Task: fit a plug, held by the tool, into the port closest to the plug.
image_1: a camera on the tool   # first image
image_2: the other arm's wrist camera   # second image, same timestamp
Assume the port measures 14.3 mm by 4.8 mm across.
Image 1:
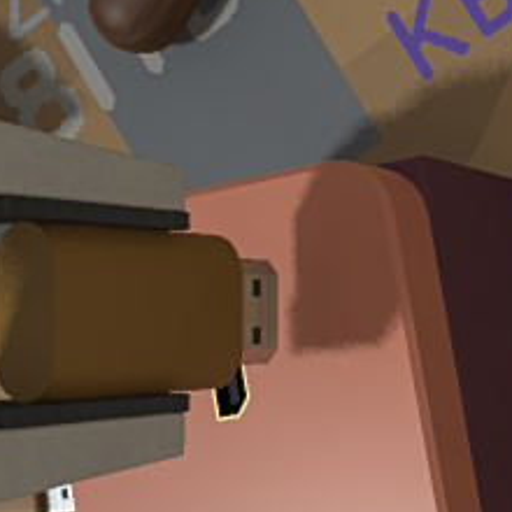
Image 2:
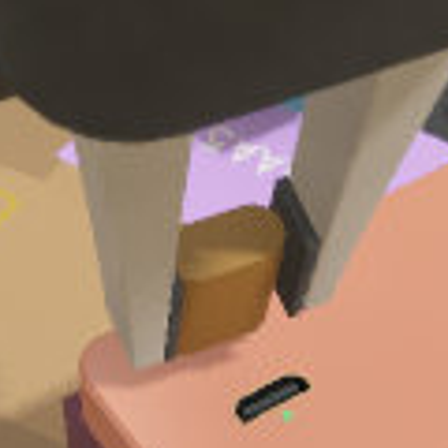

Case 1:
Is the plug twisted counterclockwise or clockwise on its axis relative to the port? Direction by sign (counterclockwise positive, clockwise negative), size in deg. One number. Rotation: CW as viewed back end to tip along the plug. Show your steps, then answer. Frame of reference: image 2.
Across its tip, its midline runs from [168, 356] to [242, 330]
Matched to the port, that would run from [171, 362] to [239, 324]
So it's rolled about 10° clockwise
Answer: -10
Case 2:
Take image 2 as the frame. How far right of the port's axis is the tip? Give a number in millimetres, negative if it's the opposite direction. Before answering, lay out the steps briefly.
Tip at [205, 343], port at [270, 396]
Gap along the axis ≈ 6.7 mm
Pushed straight in, it lands at [205, 367]
Its miss has a component of 66.5 px left
Scale that way ≈ 5.72 px/mm
Offset = 66.5 / 5.72 = 11.6 mm
Answer: -11.6
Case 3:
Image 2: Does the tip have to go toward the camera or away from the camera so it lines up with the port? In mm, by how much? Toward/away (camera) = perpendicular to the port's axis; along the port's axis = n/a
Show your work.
Image 2: tip at [205, 343], port at [270, 396]
Image 1: tip at [266, 311], port at [226, 365]
Let g be the gap along the axis, d the offset away from image 2's camera, and s the offset to the right in image 2
s ≈ -11.6 mm
In image 2 it looks 8.3 mm out along the axis: 0.6 g + 0.8 d + 0.03 s = 8.3
In image 1 it looks -6.1 mm out along the axis: 0.53 g - 0.71 d + 0.47 s = -6.1
Solving: g = 6.6 mm, d = 5.8 mm
Answer: toward, 5.8 mm
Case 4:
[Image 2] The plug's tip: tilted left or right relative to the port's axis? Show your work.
Tip at [205, 343]
30 mm back along its center line: [220, 260]
If it were straight, that would be at [207, 222]
The difference has a component of 15.0 px right
At about 6.46 px/mm, that's 15.0 / 6.46 = 2.3 mm
Its back end leans asin(2.3 / 30) = 4° that way, so its tip points left
Answer: left
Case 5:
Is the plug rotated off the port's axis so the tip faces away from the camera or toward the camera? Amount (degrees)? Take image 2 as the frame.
away, 13°
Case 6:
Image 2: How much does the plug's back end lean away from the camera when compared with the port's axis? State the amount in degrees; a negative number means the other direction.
-13
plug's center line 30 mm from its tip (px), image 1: [70, 311]
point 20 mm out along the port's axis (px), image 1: [137, 378]
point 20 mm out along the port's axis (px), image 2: [276, 323]
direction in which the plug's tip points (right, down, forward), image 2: [-0.04, 0.36, 0.93]
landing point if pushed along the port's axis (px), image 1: [291, 310]
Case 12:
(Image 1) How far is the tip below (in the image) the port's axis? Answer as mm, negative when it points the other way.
-6.9
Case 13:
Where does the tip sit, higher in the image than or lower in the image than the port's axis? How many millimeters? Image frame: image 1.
higher, 6.9 mm
